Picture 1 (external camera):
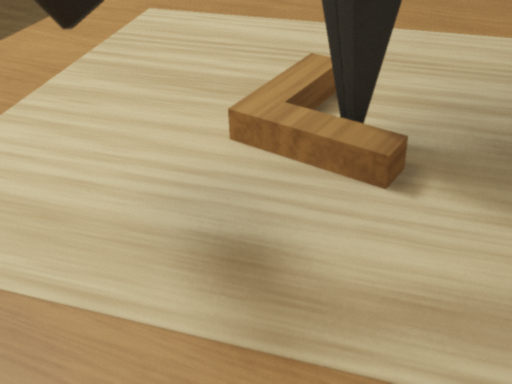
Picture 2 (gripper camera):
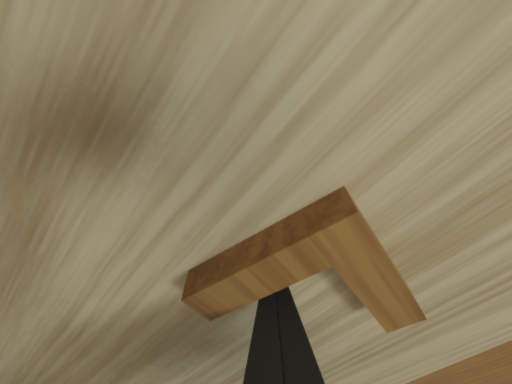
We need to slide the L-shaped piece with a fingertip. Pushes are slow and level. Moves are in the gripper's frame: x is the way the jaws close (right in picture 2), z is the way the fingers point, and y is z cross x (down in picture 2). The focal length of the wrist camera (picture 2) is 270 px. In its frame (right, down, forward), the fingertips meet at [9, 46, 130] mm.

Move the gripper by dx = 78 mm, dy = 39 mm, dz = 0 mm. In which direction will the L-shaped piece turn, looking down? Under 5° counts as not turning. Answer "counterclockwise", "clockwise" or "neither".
neither
